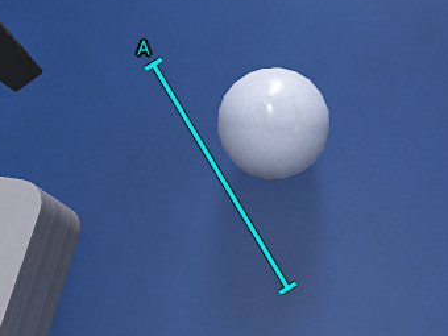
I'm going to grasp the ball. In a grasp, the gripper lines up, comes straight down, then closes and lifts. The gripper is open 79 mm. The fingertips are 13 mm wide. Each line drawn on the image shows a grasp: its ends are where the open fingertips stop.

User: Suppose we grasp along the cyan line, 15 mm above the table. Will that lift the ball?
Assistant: No.
